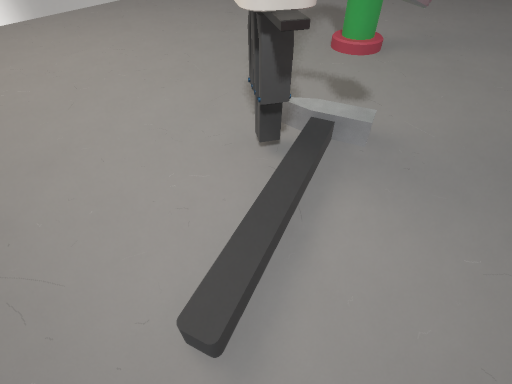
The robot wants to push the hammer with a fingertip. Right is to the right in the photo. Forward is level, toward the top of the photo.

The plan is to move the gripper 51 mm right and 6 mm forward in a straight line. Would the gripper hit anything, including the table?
Yes.
